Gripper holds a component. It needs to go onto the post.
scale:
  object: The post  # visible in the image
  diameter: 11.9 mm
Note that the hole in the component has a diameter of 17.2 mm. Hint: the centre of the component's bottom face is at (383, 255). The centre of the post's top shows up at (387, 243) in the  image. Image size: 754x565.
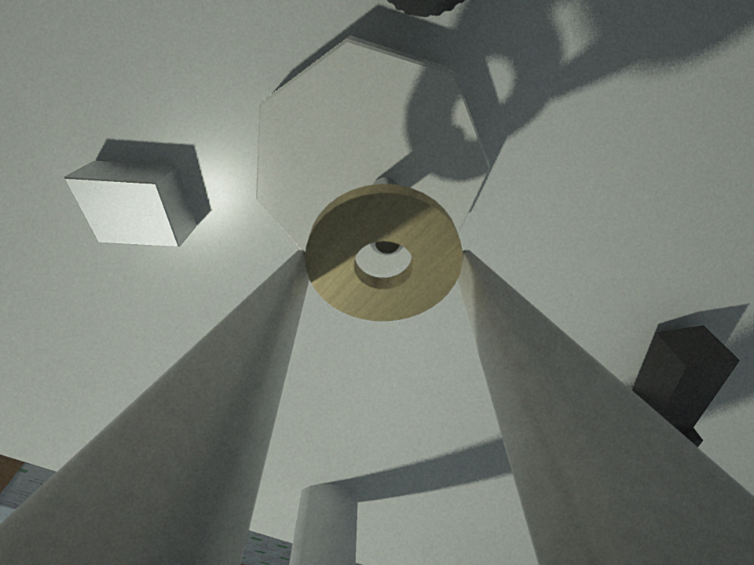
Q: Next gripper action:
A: It's lined up and straight, so guide it straight on.
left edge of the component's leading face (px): (309, 258)
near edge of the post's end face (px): (387, 233)
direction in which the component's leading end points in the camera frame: [0.00, -0.63, 0.78]
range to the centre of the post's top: 10.9 cm
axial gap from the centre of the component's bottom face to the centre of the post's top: 8.7 mm
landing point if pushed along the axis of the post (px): (382, 239)
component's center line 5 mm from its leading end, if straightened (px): (383, 264)
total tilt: 0°
